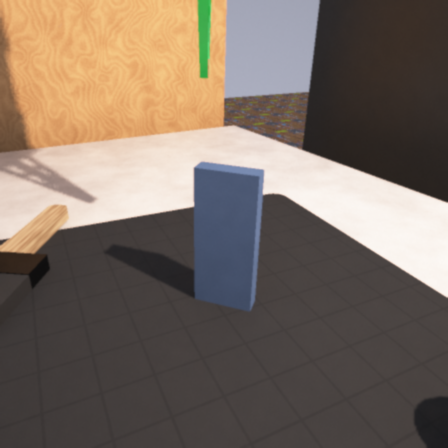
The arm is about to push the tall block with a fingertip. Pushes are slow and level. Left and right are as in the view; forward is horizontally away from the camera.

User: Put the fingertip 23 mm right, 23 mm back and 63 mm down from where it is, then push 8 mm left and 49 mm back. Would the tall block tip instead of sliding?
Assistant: Yes.
